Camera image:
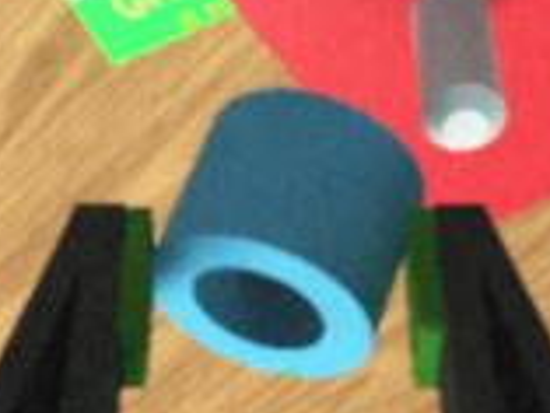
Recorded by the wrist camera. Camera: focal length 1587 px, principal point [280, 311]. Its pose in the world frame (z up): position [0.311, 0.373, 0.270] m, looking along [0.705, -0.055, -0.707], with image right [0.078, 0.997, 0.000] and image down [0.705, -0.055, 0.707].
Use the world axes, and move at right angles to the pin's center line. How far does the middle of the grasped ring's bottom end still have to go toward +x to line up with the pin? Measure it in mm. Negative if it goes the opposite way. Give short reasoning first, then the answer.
Move to the right ≈ 13.4 mm, along [-0.03, 1.00, 0.00]
Move further from the camera ≈ 2.2 mm, along [1.00, 0.03, 0.00]
x: 13.4 × -0.03 + 2.2 × 1.0 = 1.8 mm
=> 1.8
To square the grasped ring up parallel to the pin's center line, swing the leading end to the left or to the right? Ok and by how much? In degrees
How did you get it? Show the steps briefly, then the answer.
Leading end at [317, 163]
10 mm back along its center line: [281, 252]
If it were straight, that would be at [319, 240]
The difference has a component of 40.5 px to the left
At about 11.79 px/mm, that's 40.5 / 11.79 = 3.4 mm
Its back end leans asin(3.4 / 10) = 20° that way, so its leading end points to the right
=> 20° left
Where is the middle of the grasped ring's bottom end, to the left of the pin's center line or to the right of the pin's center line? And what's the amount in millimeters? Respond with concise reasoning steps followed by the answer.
Leading end at [317, 163], pin at [465, 128]
Gap along the axis ≈ 5.8 mm
Pushed straight on, it lands at [316, 123]
Its miss has a component of 147.8 px to the left
Scale that way ≈ 11.0 px/mm
Offset = 147.8 / 11.0 = 13.4 mm
=> 13.4 mm left
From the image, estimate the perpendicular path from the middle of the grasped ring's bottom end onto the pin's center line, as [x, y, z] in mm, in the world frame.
[1.7, 13.5, 0.0]
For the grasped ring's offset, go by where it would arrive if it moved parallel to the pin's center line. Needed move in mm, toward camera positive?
-2.2 mm
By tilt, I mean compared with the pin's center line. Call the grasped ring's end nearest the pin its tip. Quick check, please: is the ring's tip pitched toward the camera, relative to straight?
Yes
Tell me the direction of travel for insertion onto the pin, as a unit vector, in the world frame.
[0.00, 0.00, -1.00]
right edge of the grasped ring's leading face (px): [426, 185]
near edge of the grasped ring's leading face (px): [299, 87]
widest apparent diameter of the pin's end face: 46 px
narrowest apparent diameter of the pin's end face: 36 px
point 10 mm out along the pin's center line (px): [475, 200]
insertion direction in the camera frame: [0.00, -0.71, 0.71]
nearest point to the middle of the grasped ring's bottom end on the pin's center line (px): [470, 169]
